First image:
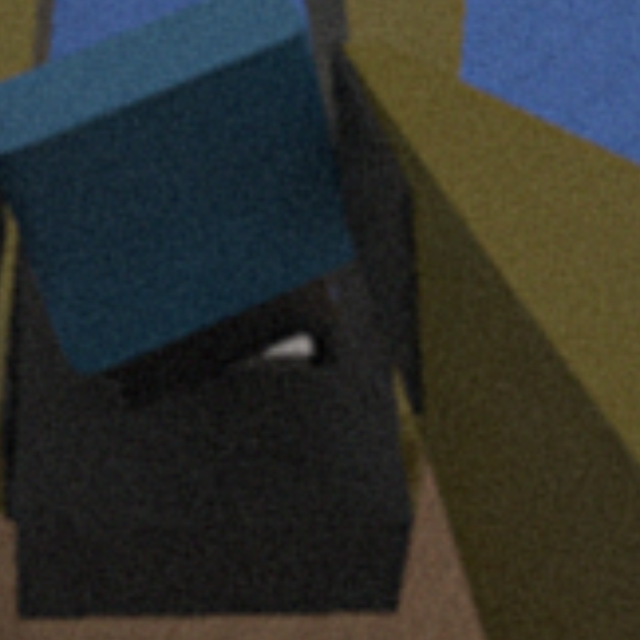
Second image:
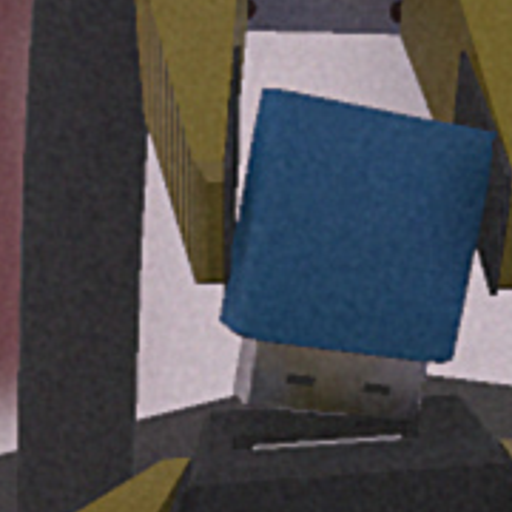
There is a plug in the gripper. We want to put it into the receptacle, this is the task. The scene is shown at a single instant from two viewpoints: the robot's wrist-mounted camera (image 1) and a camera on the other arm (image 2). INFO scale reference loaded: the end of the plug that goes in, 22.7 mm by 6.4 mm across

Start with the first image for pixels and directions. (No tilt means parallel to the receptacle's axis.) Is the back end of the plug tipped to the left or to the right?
left
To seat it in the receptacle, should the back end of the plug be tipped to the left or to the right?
right
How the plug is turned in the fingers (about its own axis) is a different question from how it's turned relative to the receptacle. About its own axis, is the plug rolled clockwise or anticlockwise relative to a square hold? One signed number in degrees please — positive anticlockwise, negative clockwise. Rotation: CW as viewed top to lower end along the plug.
16
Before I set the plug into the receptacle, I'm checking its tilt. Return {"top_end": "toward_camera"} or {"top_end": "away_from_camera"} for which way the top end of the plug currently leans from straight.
{"top_end": "toward_camera"}
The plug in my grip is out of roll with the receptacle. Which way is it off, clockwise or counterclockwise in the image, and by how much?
Counterclockwise, by 16°.
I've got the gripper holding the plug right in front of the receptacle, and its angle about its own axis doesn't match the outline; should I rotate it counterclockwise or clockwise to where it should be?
Rotate it 16° clockwise.
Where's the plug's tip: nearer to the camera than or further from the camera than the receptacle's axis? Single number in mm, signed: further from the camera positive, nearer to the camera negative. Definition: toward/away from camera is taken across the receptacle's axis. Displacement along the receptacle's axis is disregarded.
-2.6
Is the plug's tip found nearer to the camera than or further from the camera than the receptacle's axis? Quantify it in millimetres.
nearer, 2.6 mm
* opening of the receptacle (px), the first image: (220, 341)
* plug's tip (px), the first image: (223, 343)
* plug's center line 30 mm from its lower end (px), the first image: (155, 122)
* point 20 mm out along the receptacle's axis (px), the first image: (230, 198)
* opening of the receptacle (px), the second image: (326, 436)
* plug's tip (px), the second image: (324, 408)
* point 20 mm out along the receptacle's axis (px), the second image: (316, 274)
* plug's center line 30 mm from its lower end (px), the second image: (370, 169)
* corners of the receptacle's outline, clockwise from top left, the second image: (232, 436), (417, 423), (425, 436), (230, 450)
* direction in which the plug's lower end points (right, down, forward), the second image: [-0.18, 0.98, 0.11]
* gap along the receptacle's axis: 2.9 mm
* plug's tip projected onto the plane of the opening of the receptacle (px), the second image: (326, 431)
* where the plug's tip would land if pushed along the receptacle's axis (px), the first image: (221, 362)
